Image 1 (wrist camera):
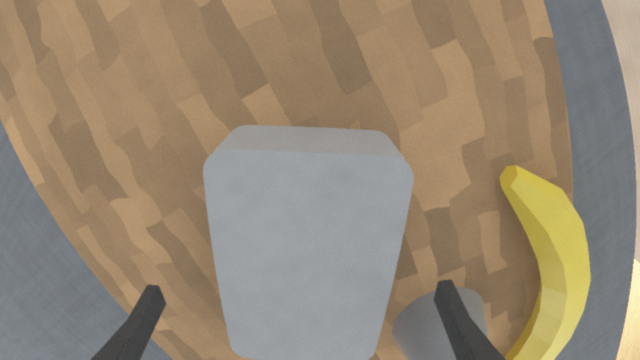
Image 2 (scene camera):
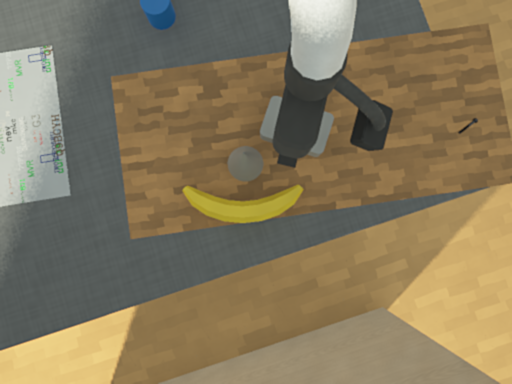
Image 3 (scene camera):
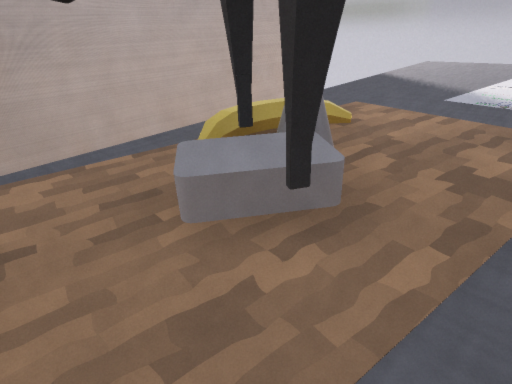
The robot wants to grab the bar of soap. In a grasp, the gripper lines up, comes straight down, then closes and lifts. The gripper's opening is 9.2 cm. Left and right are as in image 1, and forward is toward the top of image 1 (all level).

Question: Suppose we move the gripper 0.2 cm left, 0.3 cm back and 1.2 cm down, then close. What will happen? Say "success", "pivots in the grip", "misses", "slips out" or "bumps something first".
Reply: success

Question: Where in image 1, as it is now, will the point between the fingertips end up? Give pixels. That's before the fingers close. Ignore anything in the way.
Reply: (290, 281)
